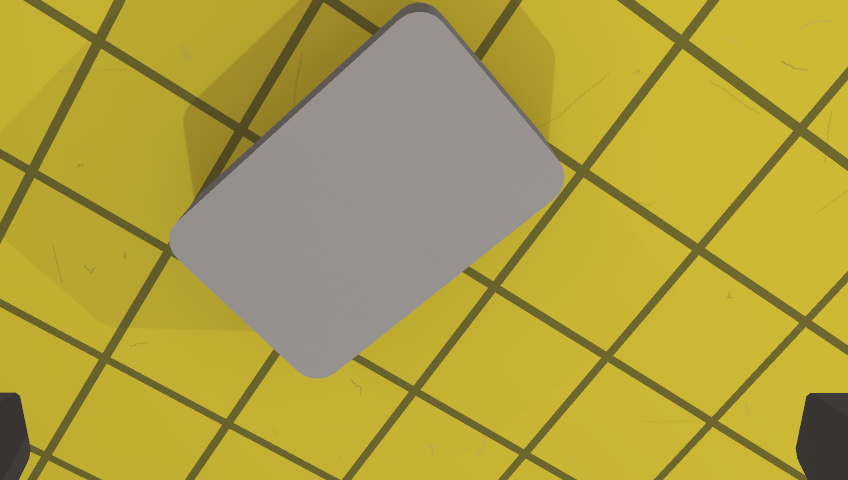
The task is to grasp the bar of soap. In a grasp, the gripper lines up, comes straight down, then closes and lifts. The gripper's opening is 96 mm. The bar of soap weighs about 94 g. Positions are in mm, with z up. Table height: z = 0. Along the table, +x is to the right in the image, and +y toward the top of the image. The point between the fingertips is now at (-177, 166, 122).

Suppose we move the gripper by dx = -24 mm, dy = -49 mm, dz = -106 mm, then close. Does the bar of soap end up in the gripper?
No

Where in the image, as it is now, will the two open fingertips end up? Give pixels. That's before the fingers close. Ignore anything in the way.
(149, 352) and (505, 352)

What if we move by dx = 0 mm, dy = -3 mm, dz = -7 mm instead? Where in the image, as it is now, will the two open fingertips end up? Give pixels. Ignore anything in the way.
(54, 413) and (772, 413)
